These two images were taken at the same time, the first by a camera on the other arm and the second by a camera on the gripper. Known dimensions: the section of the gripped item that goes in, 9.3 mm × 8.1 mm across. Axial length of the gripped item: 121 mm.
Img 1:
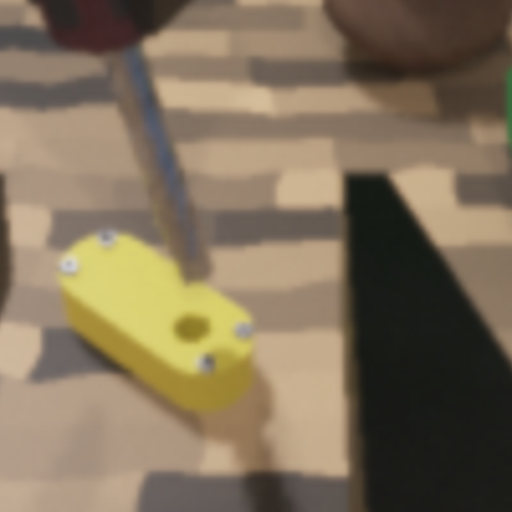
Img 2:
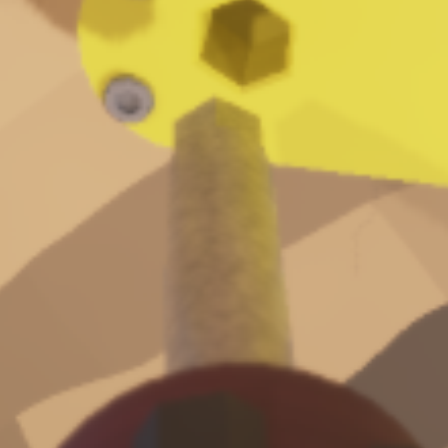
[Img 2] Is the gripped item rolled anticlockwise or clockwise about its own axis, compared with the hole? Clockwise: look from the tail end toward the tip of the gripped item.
anticlockwise
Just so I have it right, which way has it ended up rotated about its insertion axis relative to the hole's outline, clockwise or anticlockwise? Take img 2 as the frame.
Anticlockwise
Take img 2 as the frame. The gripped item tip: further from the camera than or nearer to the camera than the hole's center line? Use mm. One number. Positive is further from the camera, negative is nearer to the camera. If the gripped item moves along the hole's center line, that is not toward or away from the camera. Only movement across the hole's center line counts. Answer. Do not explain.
2
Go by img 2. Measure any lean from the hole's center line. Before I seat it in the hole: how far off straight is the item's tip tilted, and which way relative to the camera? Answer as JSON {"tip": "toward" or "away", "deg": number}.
{"tip": "away", "deg": 9.4}
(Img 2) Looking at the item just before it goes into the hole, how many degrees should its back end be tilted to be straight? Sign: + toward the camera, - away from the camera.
-9.4°
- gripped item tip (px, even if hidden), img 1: (195, 273)
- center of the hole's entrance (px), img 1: (192, 327)
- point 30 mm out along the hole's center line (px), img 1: (187, 244)
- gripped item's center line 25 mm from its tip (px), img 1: (172, 203)
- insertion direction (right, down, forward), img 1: [-0.03, 0.78, 0.62]
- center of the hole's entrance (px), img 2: (243, 43)
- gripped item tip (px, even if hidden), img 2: (218, 141)
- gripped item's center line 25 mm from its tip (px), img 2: (223, 235)
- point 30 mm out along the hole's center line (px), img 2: (207, 178)
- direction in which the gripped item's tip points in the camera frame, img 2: [-0.14, -0.41, 0.90]
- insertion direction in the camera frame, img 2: [0.00, -0.53, 0.85]
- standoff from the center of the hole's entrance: 19 mm
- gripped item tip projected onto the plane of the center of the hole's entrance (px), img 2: (239, 61)
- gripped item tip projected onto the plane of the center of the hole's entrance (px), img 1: (198, 323)
